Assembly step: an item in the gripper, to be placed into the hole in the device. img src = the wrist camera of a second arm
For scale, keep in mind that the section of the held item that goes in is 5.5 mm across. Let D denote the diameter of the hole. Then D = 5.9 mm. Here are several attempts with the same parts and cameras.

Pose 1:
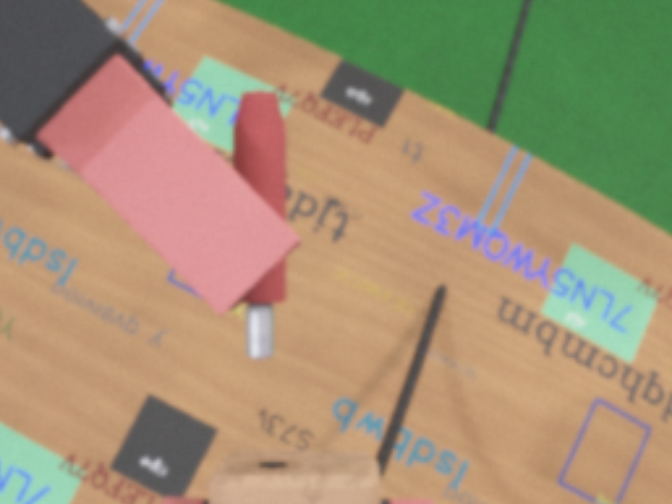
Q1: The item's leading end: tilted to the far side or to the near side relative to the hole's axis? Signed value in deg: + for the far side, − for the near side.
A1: 2
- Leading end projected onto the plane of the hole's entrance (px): [262, 465]
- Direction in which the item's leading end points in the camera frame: [0.00, 0.98, 0.20]

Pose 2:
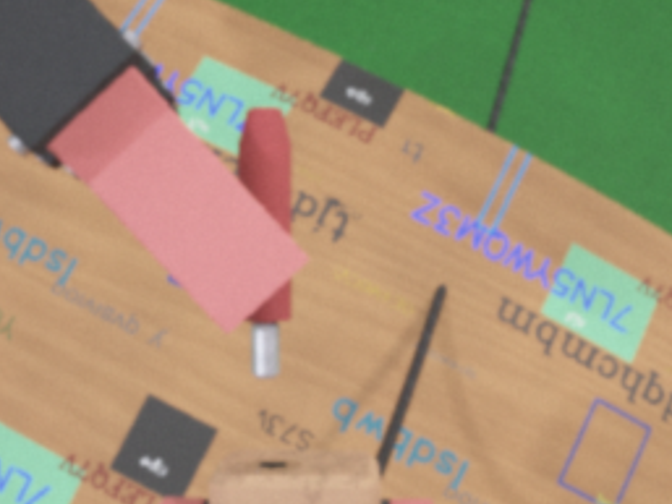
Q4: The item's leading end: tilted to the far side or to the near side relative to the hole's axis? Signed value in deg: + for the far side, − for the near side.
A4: 1
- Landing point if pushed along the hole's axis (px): [267, 467]
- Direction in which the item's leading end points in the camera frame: [0.00, 0.98, 0.19]

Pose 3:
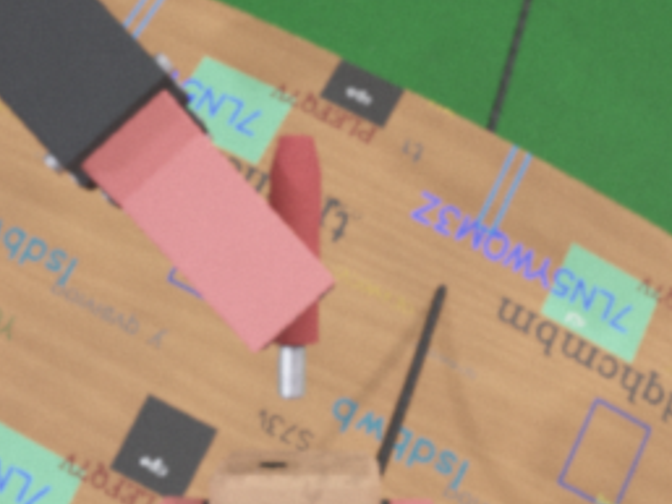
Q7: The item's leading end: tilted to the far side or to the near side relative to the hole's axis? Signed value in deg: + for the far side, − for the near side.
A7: 0
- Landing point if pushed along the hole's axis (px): [292, 463]
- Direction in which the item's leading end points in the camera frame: [-0.02, 0.99, 0.17]

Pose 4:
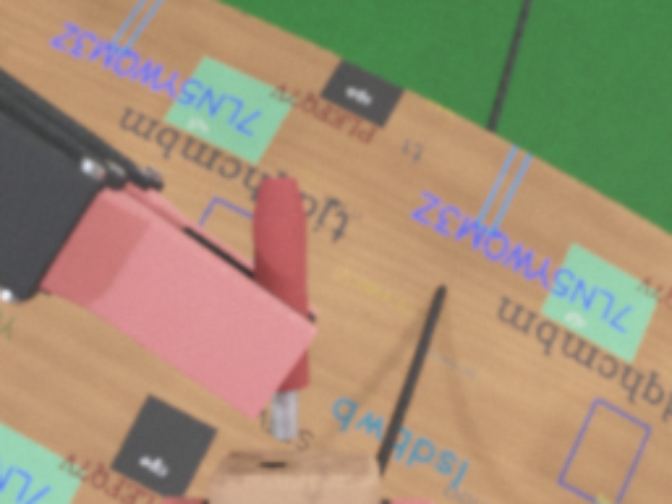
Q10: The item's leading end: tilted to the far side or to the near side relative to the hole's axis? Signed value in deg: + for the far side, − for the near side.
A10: 9
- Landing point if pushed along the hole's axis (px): [285, 461]
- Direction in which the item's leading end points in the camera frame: [0.01, 0.95, 0.31]

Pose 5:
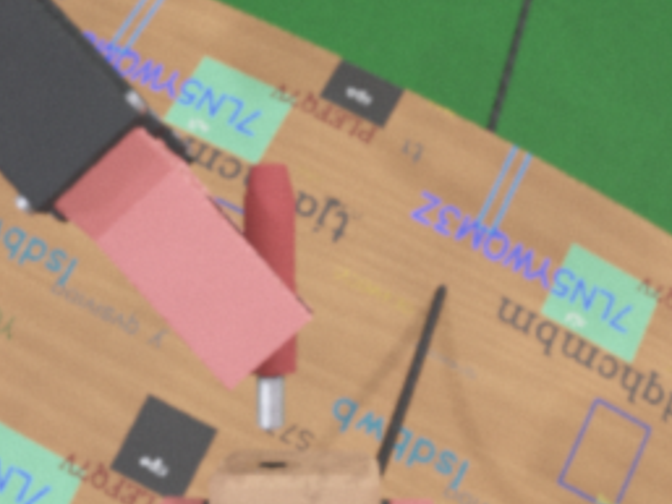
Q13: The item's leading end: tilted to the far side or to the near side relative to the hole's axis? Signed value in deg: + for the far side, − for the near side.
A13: 0
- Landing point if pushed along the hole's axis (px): [271, 465]
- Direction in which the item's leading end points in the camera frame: [0.00, 0.99, 0.16]

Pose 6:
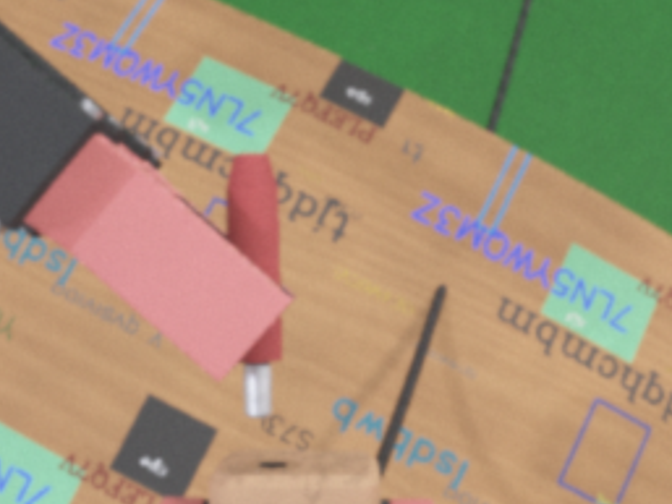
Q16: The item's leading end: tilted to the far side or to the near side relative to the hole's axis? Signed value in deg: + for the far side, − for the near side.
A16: -2
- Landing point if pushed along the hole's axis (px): [259, 465]
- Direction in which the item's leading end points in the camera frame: [0.02, 0.99, 0.13]

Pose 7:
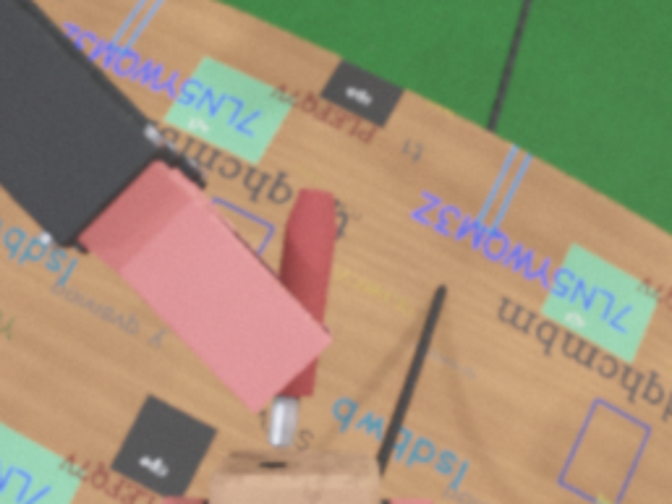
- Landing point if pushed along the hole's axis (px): [280, 461]
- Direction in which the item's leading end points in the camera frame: [-0.15, 0.98, 0.15]

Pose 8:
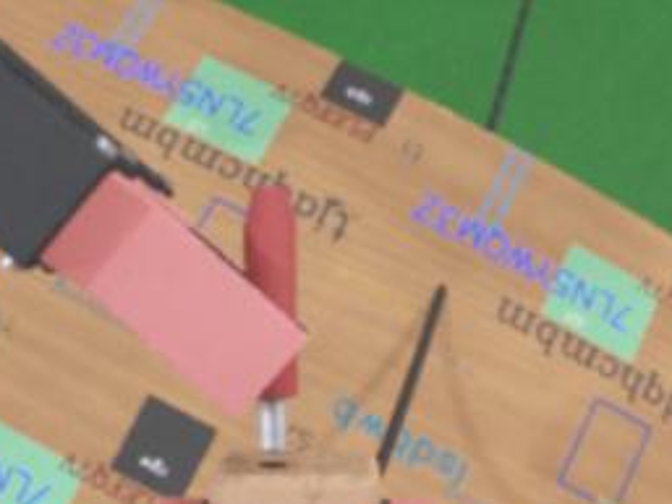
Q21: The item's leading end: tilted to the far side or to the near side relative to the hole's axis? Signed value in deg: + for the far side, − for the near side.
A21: 0
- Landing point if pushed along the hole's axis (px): [272, 465]
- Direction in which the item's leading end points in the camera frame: [0.00, 0.99, 0.16]
